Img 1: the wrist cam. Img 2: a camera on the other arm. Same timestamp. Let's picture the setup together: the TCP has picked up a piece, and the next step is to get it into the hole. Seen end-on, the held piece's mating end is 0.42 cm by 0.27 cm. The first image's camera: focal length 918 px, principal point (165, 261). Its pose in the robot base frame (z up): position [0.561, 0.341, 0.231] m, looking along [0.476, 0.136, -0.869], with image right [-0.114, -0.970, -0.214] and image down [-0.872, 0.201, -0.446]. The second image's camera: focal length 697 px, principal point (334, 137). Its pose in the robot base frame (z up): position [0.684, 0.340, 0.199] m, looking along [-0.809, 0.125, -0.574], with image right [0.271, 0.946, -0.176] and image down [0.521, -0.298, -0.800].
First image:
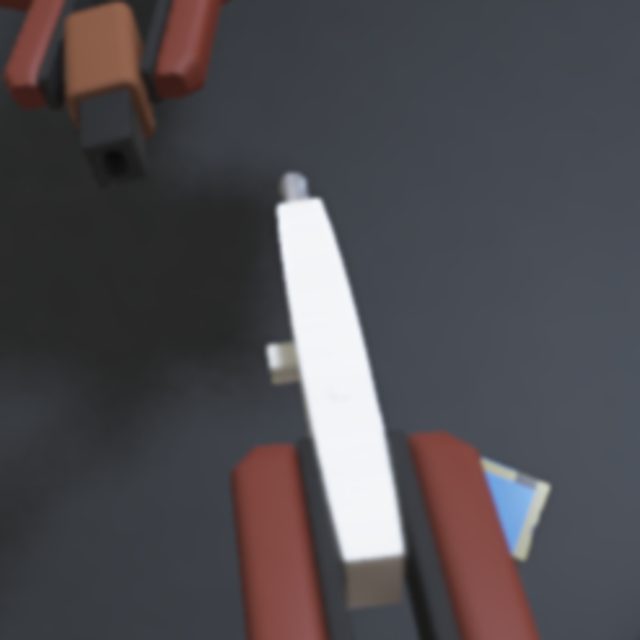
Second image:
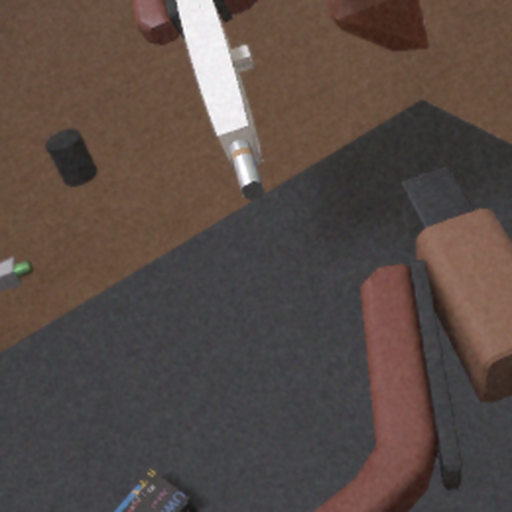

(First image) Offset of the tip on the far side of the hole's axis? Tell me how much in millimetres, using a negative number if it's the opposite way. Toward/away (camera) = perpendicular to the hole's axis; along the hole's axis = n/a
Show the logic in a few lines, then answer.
The first image: tip at (292, 187), hole at (115, 163)
The second image: tip at (253, 191), hole at (424, 192)
Let g be the gap along the axis, d the offset away from the first image's camera, and s the offset to the right in the first image
s ≈ 19.1 mm
In the first image it looks 3.9 mm out along the axis: 0.69 g + 0.72 d - 0.09 s = 3.9
In the second image it looks 10.5 mm out along the axis: 0.82 g - 0.56 d + 0.11 s = 10.5
Solving: g = 9.4 mm, d = -1.2 mm
Answer: -1.2
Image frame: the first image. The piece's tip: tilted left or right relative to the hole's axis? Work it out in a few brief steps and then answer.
Tip at (292, 187)
30 mm back along its center line: (340, 418)
If it were straight, that would be at (353, 431)
The difference has a component of 13.4 px left
At about 11.73 px/mm, that's 13.4 / 11.73 = 1.1 mm
Its tail end leans asin(1.1 / 30) = 2° that way, so its tip points right
Answer: Right
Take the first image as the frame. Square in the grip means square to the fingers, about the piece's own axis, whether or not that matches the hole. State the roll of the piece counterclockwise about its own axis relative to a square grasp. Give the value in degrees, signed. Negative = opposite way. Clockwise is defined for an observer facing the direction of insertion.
5
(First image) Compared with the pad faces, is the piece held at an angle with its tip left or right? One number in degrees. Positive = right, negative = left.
0
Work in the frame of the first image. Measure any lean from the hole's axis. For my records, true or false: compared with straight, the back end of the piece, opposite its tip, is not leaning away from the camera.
True
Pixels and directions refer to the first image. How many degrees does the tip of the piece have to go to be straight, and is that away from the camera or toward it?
5°, toward the camera
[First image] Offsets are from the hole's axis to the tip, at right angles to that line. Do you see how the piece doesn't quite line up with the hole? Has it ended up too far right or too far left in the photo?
It's ended up too far right.
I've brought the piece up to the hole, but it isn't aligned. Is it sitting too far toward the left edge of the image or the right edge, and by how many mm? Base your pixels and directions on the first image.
The right edge, 19.1 mm
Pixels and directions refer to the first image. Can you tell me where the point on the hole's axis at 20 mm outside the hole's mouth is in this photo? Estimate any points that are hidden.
(125, 298)
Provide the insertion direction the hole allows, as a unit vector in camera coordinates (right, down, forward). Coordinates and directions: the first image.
[-0.09, -0.76, 0.64]
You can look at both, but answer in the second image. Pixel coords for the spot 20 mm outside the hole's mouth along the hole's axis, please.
(365, 89)
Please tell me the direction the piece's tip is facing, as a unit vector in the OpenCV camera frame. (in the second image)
[0.30, 0.73, -0.61]
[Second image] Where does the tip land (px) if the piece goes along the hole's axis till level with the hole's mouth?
(272, 248)
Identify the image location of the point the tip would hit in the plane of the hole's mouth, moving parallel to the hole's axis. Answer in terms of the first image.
(277, 128)
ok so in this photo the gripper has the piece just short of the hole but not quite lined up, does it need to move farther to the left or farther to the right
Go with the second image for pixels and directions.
farther to the right
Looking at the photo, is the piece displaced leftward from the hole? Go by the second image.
Yes
